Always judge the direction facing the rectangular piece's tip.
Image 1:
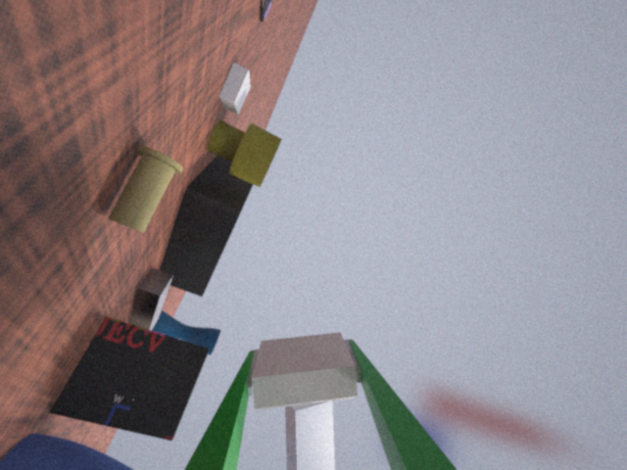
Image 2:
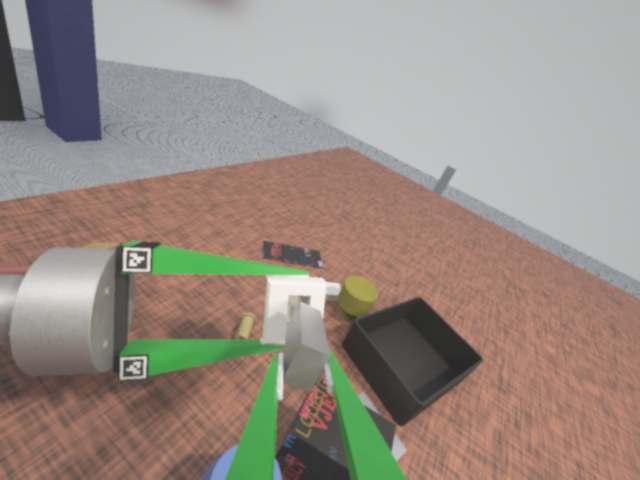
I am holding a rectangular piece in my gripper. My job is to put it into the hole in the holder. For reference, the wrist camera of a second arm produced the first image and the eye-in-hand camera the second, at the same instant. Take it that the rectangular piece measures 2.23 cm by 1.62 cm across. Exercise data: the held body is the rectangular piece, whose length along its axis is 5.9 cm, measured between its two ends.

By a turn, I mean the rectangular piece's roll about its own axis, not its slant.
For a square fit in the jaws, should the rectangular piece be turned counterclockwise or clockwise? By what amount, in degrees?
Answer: 31° clockwise
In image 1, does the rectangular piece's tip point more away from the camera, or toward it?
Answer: toward
